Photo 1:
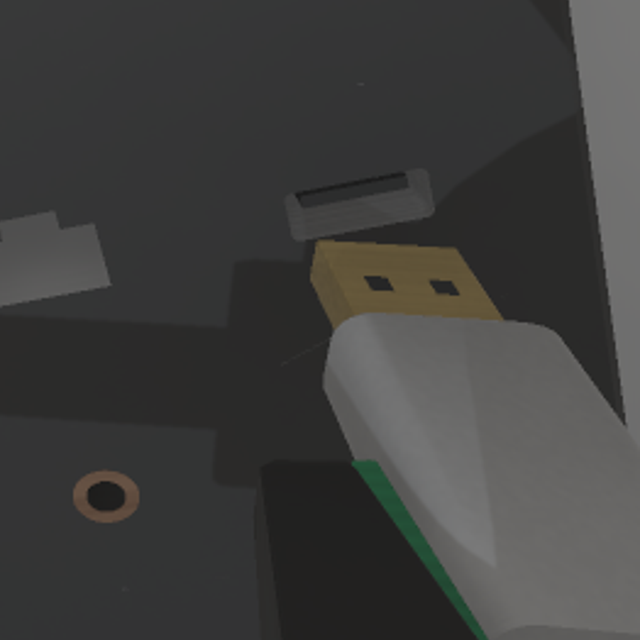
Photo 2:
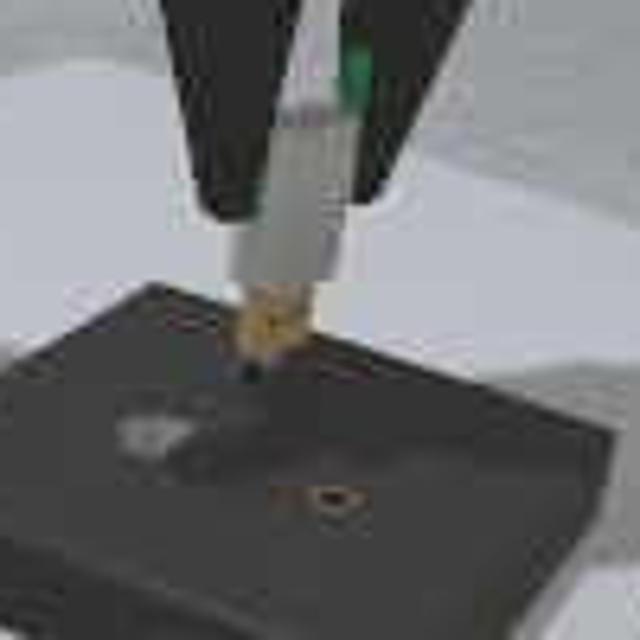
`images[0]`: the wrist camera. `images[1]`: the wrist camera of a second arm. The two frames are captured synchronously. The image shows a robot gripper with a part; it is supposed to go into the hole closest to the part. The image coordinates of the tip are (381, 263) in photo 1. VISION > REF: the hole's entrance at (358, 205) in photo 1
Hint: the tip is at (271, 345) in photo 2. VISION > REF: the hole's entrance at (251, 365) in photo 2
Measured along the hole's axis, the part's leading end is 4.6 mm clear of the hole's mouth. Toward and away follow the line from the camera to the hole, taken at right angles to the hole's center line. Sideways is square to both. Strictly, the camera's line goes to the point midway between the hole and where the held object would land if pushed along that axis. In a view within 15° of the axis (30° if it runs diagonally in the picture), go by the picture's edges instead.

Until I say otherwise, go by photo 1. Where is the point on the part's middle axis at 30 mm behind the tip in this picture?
(552, 562)
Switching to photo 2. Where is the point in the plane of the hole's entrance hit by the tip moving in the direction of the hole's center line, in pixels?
(267, 371)
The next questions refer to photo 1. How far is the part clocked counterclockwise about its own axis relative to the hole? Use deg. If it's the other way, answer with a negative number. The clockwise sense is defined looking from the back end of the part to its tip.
-17.2
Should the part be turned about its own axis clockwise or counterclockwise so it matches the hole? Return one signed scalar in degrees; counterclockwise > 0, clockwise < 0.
+17.2
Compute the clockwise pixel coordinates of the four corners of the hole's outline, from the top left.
(283, 195), (426, 166), (435, 215), (293, 242)
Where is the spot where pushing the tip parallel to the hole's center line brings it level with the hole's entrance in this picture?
(362, 232)
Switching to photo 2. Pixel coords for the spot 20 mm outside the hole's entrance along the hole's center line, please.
(264, 249)
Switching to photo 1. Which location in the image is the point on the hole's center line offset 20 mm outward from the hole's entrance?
(454, 353)
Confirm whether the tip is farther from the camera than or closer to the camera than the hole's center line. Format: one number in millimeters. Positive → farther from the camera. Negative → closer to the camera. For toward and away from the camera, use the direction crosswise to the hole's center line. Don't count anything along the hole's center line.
+2.8
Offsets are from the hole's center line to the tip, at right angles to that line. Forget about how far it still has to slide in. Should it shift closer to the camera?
Yes
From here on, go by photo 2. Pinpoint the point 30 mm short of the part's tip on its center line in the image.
(298, 168)
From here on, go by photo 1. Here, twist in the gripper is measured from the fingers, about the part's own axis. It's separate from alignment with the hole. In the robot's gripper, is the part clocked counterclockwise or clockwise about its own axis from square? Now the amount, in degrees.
counterclockwise, 0.3°
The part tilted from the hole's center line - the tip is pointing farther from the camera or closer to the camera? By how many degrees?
closer, 2.4°
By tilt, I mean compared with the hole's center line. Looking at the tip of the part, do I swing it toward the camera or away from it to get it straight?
Away
